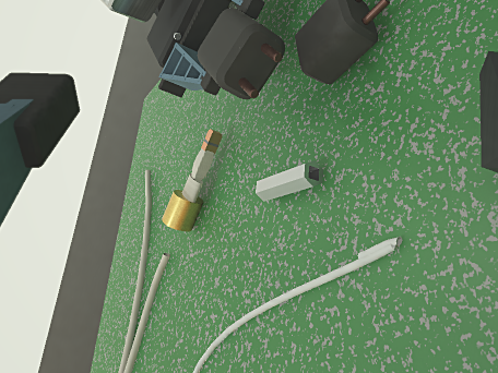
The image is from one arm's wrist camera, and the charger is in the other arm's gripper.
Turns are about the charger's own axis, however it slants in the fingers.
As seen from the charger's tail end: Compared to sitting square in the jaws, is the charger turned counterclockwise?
Yes
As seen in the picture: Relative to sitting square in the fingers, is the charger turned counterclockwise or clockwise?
Clockwise
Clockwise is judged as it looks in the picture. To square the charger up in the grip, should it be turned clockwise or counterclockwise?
Counterclockwise
